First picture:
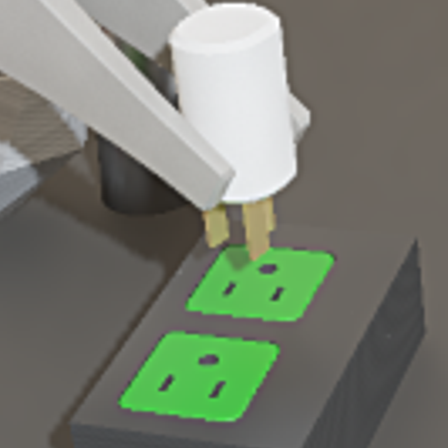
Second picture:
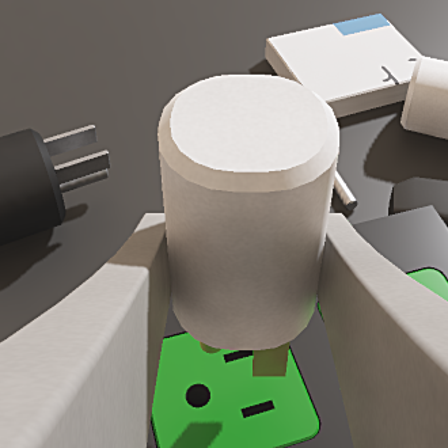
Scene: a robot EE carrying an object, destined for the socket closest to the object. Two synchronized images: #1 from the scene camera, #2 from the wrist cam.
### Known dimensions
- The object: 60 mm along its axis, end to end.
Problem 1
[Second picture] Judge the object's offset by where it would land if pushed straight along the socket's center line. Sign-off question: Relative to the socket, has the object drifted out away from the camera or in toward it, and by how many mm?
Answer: Out away from the camera, 2 mm
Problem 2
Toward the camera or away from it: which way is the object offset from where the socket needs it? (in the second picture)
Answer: Away
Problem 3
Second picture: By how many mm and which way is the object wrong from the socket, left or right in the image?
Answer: 3 mm right
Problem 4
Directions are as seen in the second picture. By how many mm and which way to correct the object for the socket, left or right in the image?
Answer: 3 mm left
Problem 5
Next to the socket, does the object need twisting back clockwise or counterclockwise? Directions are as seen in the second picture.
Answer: counterclockwise
